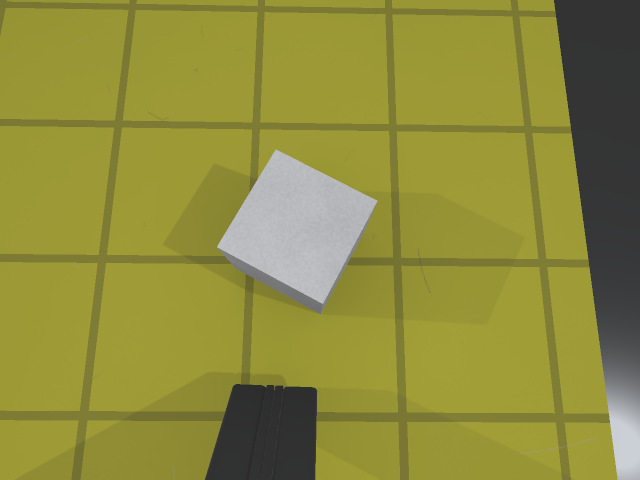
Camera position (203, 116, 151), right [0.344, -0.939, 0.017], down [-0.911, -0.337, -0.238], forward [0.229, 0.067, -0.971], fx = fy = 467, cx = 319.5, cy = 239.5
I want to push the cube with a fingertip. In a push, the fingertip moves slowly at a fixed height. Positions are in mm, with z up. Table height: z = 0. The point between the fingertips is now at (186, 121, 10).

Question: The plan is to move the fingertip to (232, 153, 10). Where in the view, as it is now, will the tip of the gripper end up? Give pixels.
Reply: (233, 220)

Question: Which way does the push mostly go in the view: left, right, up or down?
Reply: up

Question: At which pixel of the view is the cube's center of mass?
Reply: (299, 237)

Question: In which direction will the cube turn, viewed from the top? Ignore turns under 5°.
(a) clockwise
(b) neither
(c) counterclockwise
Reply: a
